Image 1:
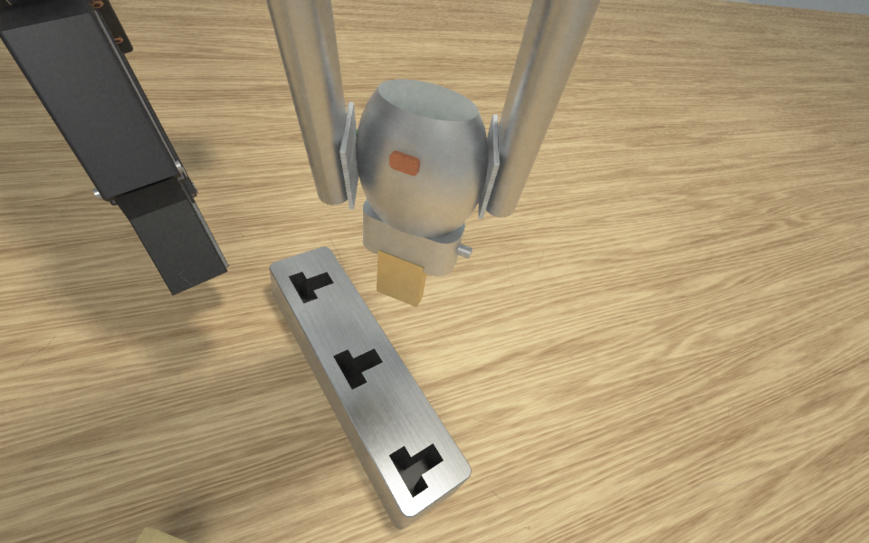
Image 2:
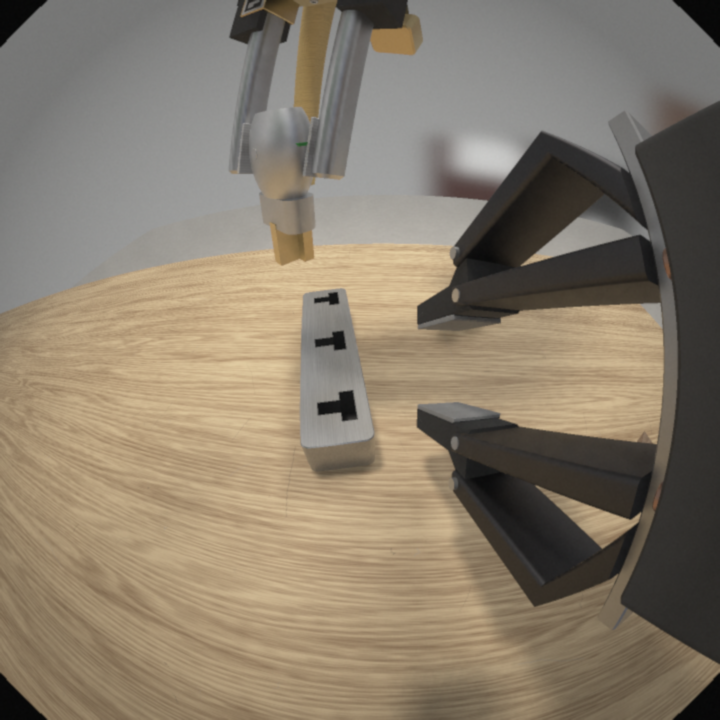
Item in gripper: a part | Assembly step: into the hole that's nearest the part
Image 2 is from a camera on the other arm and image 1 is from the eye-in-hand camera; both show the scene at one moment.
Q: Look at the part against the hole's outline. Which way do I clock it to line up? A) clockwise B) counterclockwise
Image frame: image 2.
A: A

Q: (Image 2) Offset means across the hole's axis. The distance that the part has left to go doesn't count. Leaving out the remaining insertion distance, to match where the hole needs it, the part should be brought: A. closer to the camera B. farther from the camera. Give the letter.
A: A

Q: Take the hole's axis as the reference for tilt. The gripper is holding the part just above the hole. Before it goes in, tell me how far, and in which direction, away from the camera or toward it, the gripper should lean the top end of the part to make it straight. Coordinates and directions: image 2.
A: 4 degrees, away from the camera

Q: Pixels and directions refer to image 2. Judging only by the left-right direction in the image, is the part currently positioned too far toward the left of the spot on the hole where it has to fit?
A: Yes

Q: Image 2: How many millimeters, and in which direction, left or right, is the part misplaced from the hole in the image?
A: 14.4 mm, left

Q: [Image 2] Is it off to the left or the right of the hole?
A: left

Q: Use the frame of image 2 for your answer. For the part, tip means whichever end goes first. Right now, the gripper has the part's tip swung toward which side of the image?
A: Left
